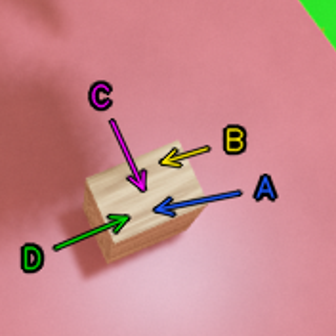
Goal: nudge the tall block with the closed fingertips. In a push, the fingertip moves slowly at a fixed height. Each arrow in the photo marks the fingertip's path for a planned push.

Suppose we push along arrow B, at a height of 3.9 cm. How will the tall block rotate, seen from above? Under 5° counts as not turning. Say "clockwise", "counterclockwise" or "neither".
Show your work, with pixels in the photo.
The push goes from (207, 148) to (162, 162).
In the photo, it goes mostly left.
The center of mass is at (140, 206).
The push's line passes above the center of mass.
Pushing left, above the center of mass, turns it counterclockwise.
Answer: counterclockwise
